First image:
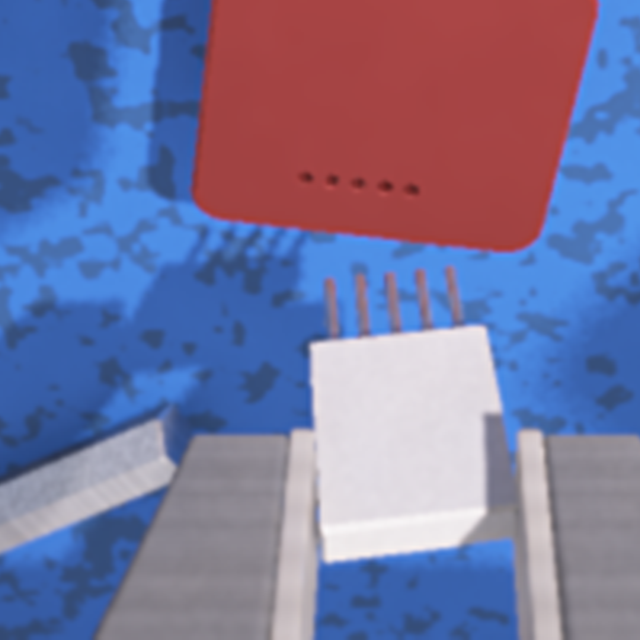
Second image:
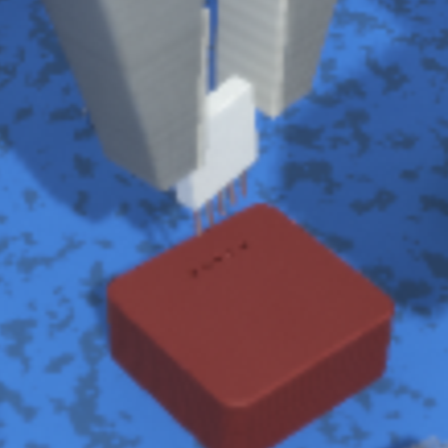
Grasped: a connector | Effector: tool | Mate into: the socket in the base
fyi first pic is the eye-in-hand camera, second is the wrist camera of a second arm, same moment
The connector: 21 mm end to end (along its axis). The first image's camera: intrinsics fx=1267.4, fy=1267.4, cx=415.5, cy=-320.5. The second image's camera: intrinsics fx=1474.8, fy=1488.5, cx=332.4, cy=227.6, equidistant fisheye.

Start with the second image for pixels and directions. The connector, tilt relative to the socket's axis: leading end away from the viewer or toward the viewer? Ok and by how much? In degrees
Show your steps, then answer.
If it were straight, the connector would be seen about 49° from end-on
It's seen about 45° from end-on
Its rear end leans 49 - 45 = 4° toward the viewer, so its leading end points away from the viewer
Final answer: Away, 4 degrees
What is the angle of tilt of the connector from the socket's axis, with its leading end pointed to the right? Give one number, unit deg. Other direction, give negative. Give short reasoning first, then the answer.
Leading end at (221, 213)
20 mm back along its center line: (211, 112)
If it were straight, that would be at (224, 104)
The difference has a component of 13.3 px to the left
At about 7.13 px/mm, that's 13.3 / 7.13 = 1.9 mm
Its rear end leans asin(1.9 / 20) = 5° that way, so its leading end points to the right
Final answer: 5
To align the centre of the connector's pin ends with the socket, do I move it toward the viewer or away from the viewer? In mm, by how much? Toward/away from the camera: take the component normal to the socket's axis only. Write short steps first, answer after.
The second image: leading end at (221, 213), socket at (218, 258)
The first image: leading end at (389, 275), socket at (357, 184)
Let g be the gap along the axis, d the offset away from the second image's camera, and s the offset to the right in the second image
s ≈ 0.4 mm
In the second image it looks 6.7 mm out along the axis: 0.74 g + 0.68 d = 6.7
In the first image it looks 3.1 mm across the axis (right is positive): -0.72 d - 0.7 s = 3.1
Solving: g = 13.4 mm, d = -4.7 mm
Final answer: Away, 4.7 mm
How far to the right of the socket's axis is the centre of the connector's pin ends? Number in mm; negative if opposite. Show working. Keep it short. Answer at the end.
Leading end at (221, 213), socket at (218, 258)
Gap along the axis ≈ 13.3 mm
Pushed straight in, it lands at (220, 278)
Its miss has a component of 2.3 px to the right
Scale that way ≈ 6.39 px/mm
Offset = 2.3 / 6.39 = 0.4 mm
Final answer: 0.4
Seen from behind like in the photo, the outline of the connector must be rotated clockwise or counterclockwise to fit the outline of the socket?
clockwise
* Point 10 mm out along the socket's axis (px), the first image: (353, 271)
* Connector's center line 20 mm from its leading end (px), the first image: (418, 514)
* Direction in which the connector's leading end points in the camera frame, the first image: [-0.12, -0.41, 0.91]
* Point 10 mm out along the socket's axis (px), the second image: (219, 209)
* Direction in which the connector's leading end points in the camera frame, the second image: [0.02, 0.69, 0.72]
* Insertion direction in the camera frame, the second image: [-0.07, 0.75, 0.66]
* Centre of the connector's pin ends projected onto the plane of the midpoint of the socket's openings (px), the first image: (392, 157)
